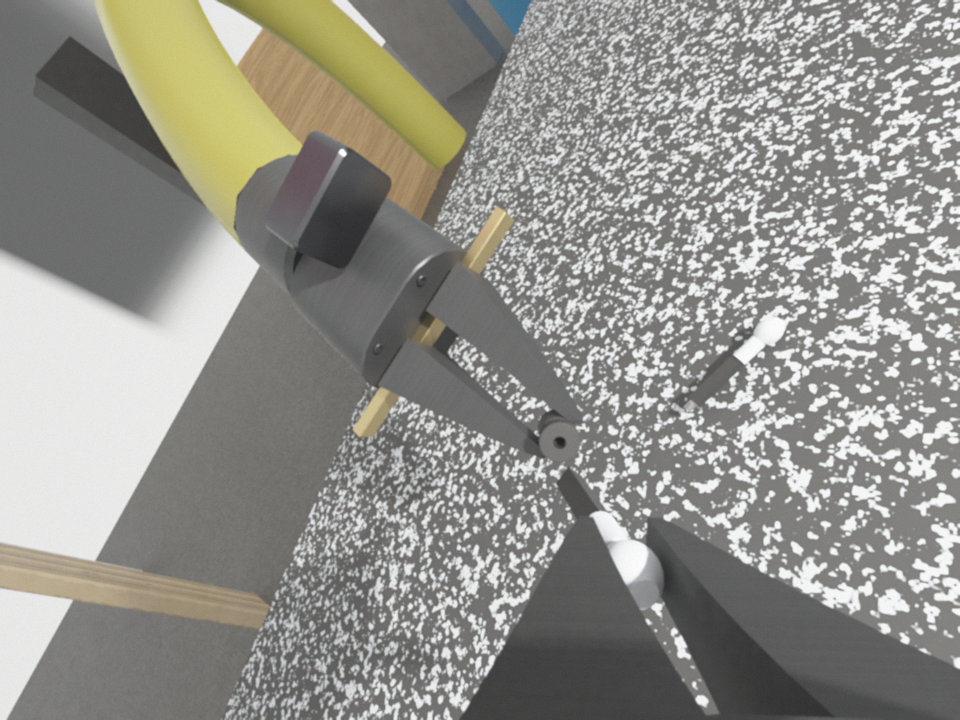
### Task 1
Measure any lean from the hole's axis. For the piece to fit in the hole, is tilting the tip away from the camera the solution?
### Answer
Yes
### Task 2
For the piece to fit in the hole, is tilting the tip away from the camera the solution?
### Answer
Yes
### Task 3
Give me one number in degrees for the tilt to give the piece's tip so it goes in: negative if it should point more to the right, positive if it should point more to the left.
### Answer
-9°
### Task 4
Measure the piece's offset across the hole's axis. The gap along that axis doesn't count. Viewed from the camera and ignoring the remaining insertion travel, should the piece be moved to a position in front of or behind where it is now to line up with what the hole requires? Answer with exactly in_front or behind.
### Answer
in_front
